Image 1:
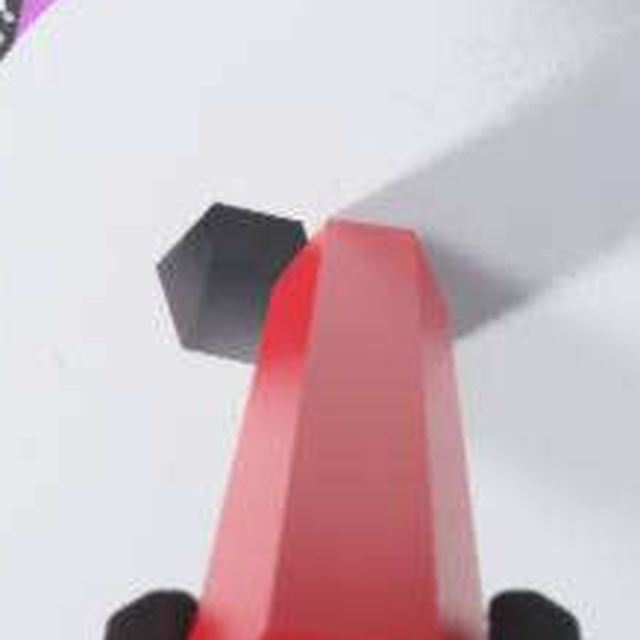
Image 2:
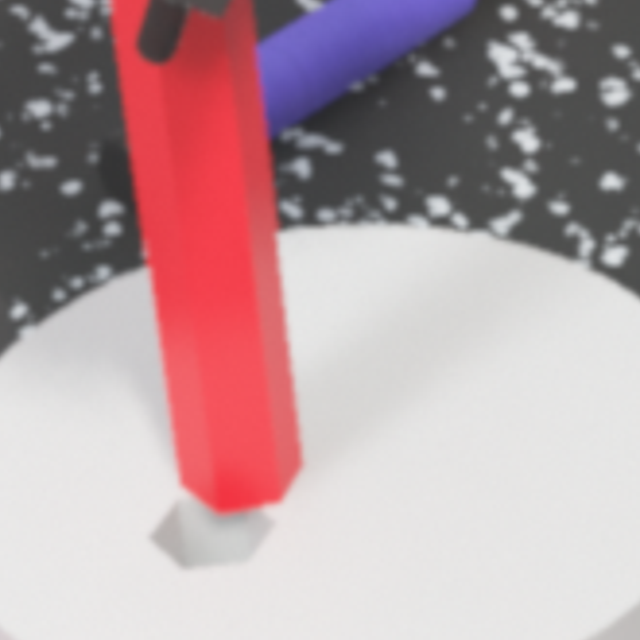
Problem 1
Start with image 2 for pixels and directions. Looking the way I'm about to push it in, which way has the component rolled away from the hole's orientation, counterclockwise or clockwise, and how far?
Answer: Counterclockwise, 6°.
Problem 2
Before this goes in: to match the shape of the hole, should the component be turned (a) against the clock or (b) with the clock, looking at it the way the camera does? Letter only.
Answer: b
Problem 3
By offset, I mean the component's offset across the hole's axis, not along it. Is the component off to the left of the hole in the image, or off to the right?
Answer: It's off to the right.
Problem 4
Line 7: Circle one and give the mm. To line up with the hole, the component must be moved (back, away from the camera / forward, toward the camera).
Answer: Forward, toward the camera, 10.7 mm
